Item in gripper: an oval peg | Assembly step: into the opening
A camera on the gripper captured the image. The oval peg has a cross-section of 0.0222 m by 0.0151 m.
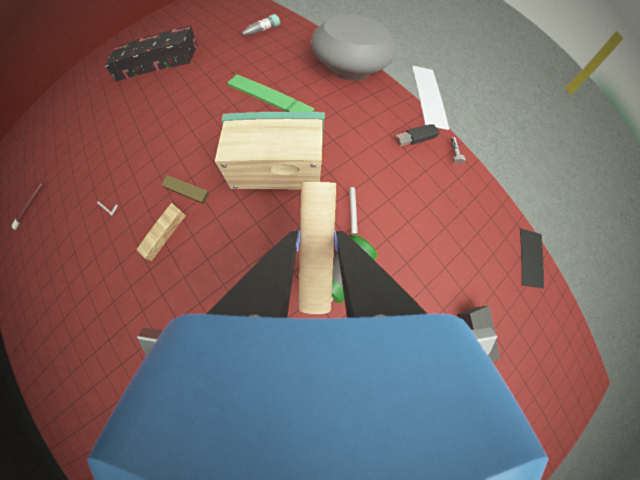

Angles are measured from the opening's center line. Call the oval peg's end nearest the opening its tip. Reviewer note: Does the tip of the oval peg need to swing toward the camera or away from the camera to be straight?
The tip needs to swing 24° away from the camera.
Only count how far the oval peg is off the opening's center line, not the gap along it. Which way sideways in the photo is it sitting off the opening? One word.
right
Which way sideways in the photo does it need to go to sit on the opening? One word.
left
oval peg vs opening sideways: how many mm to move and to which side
24 mm, left
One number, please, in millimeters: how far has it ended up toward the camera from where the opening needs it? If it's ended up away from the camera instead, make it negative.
+22 mm
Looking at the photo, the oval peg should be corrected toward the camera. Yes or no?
No
